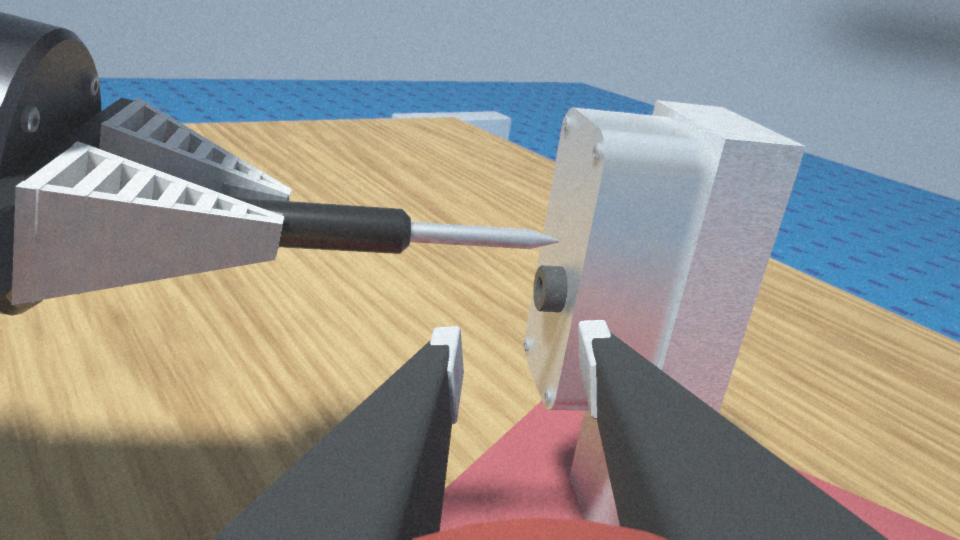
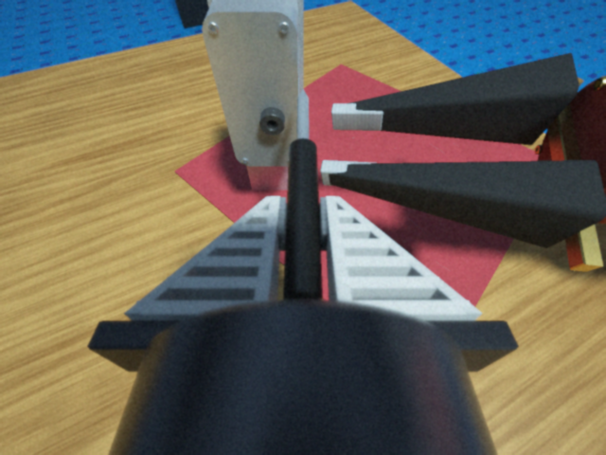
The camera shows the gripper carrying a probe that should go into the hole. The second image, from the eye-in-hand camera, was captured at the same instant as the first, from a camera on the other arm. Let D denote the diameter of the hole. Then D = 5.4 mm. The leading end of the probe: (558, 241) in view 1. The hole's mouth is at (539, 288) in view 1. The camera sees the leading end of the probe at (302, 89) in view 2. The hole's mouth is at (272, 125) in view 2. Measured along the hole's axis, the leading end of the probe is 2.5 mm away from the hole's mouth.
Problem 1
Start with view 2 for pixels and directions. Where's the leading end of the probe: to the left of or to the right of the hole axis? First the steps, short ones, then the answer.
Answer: Tip at (302, 89), hole at (272, 125)
Gap along the axis ≈ 2.5 mm
Pushed straight in, it lands at (302, 86)
Its miss has a component of 28.8 px right
Scale that way ≈ 1.98 px/mm
Offset = 28.8 / 1.98 = 14.5 mm
Answer: right

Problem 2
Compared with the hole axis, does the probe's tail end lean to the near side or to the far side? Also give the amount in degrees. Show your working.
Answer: If it were straight, the probe would be seen about 31° from end-on
It's seen about 31° from end-on
Its tail end leans 31 - 31 = 0°
Answer: 0 degrees

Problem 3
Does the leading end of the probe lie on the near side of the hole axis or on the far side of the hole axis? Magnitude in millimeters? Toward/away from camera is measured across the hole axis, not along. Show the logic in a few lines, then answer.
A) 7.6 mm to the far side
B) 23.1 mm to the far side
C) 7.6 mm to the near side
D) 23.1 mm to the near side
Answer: View 2: tip at (302, 89), hole at (272, 125)
View 1: tip at (558, 241), hole at (539, 288)
Let g be the gap along the axis, d the offset away from view 2's camera, and s the offset to the right in view 2
s ≈ 14.5 mm
In view 2 it looks -17.6 mm out along the axis: 0.62 g + 0.79 d - 0.06 s = -17.6
In view 1 it looks -4.4 mm out along the axis: 0.96 g + 0.14 d - 0.24 s = -4.4
Solving: g = 2.4 mm, d = -23.1 mm
Answer: D
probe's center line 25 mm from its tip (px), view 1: (462, 235)
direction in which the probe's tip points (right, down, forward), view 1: [0.98, 0.05, 0.19]
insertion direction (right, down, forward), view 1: [0.98, 0.05, 0.19]
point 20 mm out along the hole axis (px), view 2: (269, 151)
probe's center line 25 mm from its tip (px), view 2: (302, 124)
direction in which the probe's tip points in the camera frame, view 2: [0.00, -0.85, 0.53]
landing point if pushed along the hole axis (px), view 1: (568, 241)
